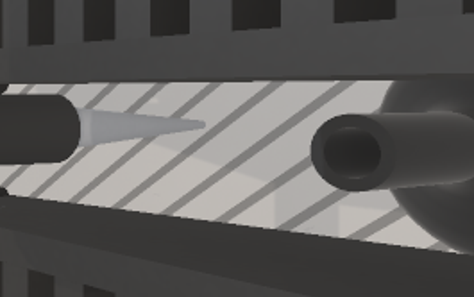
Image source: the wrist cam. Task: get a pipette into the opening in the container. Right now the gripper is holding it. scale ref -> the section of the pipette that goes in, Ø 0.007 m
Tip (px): (201, 124)
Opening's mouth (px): (351, 152)
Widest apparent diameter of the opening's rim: 57 px
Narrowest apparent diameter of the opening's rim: 51 px
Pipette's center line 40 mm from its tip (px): (28, 128)
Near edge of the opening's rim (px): (380, 152)
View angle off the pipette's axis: 36°
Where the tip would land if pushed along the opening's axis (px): (305, 121)
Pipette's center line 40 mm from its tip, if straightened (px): (35, 129)

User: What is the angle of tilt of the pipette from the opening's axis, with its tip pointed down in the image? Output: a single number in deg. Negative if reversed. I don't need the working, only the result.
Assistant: 0

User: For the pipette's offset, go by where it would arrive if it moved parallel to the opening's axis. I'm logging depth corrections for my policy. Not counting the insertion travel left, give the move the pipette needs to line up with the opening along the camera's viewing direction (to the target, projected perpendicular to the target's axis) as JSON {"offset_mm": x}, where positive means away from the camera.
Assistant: {"offset_mm": -7}

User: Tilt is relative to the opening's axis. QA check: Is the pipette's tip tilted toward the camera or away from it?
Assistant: The tip is tilted 2° toward the camera.
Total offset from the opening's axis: 10 mm
